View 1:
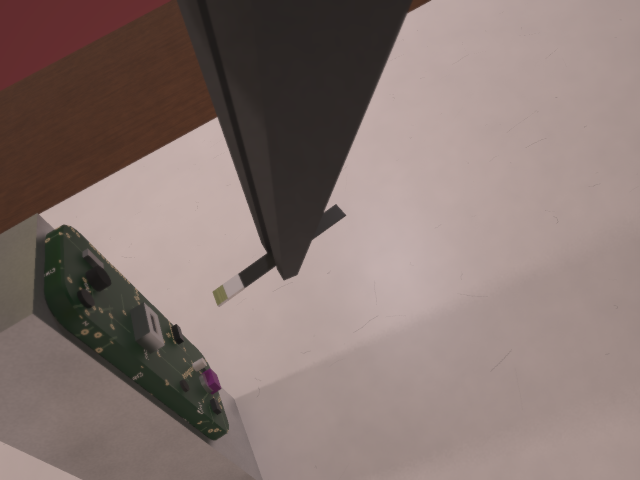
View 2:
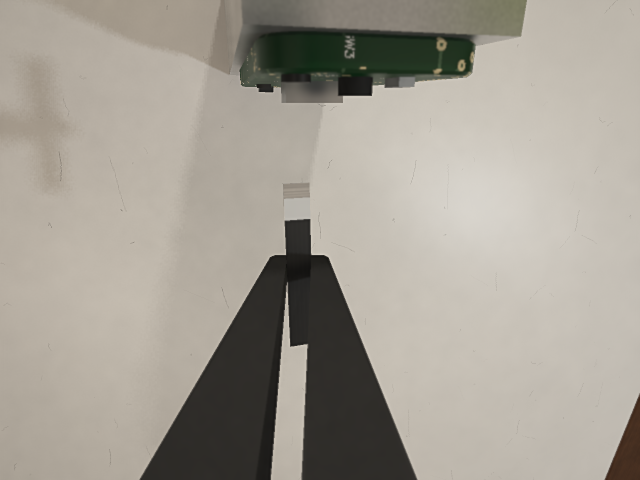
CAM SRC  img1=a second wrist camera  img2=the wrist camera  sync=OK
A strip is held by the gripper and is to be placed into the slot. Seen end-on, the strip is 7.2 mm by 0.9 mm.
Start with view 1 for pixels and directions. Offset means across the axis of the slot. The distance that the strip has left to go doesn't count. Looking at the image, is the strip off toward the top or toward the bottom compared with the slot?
It's off toward the bottom of the image.
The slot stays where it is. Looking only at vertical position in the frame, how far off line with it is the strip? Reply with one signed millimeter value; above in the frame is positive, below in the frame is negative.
-3.7 mm
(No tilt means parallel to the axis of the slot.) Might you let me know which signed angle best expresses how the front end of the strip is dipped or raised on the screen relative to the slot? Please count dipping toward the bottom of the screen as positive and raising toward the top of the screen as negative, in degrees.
+4°
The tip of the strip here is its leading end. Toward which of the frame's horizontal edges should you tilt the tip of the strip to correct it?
Toward the top edge
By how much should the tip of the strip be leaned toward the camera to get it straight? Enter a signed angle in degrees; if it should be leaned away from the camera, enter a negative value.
4°
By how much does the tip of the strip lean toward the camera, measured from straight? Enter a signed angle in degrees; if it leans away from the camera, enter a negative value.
-4°
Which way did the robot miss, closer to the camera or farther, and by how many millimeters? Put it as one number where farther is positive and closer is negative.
-2.1 mm
